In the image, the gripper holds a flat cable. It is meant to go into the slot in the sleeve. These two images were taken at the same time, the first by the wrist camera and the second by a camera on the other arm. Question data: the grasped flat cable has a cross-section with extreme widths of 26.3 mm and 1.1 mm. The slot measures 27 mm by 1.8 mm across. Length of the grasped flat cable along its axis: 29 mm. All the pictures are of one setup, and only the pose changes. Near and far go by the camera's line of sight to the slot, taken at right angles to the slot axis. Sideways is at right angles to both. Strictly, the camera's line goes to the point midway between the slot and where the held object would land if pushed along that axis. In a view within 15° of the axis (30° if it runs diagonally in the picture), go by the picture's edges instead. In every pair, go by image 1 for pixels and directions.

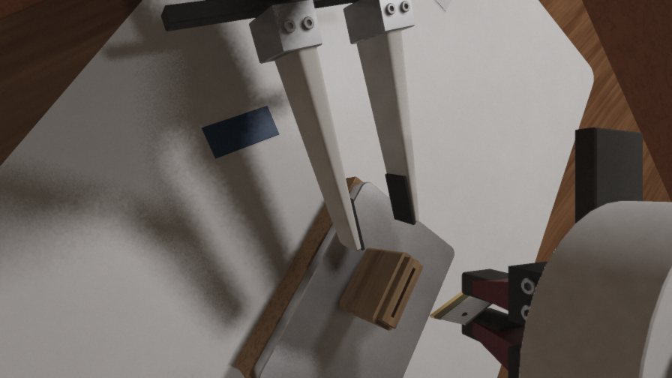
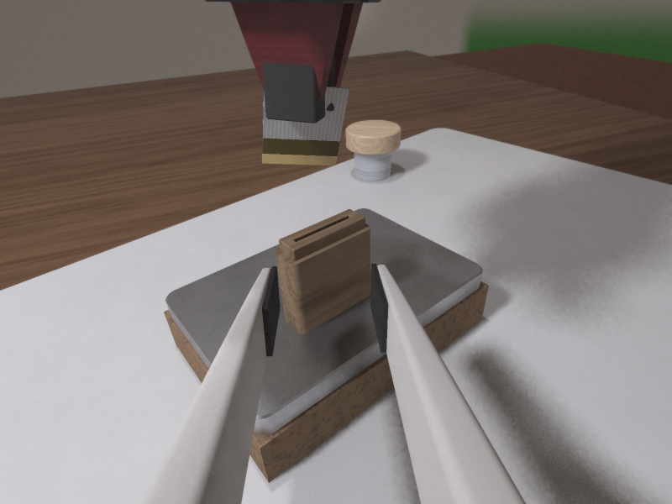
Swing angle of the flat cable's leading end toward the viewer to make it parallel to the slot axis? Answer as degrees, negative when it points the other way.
17
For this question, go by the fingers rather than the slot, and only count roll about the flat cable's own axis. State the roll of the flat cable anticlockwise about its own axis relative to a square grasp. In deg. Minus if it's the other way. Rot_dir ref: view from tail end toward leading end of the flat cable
29
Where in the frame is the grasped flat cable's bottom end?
(451, 300)
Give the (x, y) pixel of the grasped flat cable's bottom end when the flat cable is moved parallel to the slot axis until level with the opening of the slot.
(414, 290)
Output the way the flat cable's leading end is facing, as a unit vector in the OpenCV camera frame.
[-0.23, 0.21, 0.95]
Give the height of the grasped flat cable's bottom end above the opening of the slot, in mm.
25.6

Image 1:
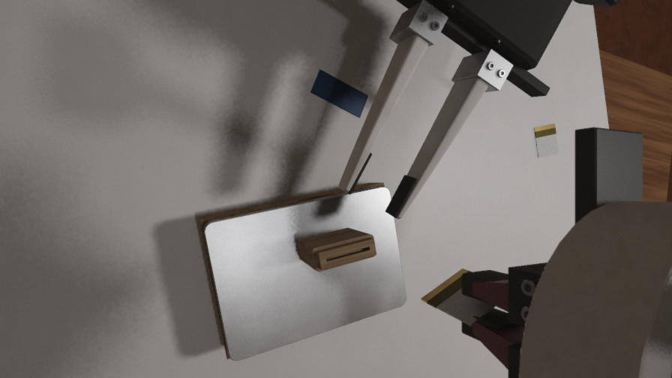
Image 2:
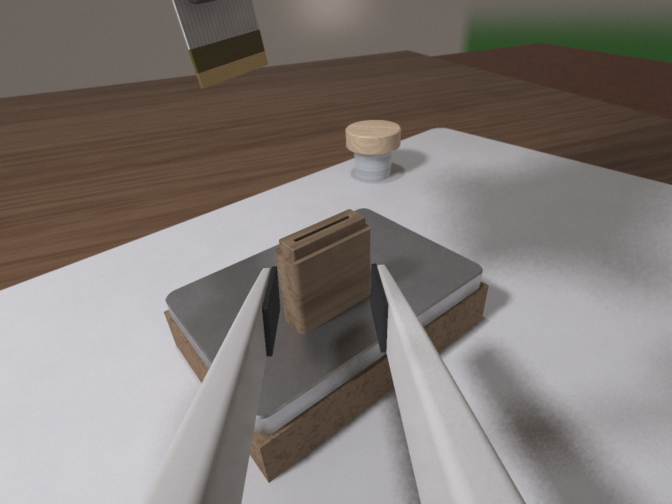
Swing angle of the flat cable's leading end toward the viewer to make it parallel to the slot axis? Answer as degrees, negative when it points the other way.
-7
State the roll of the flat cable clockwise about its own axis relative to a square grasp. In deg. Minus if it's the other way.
-26
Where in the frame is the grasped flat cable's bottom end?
(442, 284)
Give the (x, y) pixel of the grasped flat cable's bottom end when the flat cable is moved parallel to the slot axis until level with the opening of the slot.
(383, 259)
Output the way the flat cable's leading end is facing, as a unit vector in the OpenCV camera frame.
[-0.45, -0.08, 0.89]
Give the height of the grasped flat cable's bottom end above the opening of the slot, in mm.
57.4
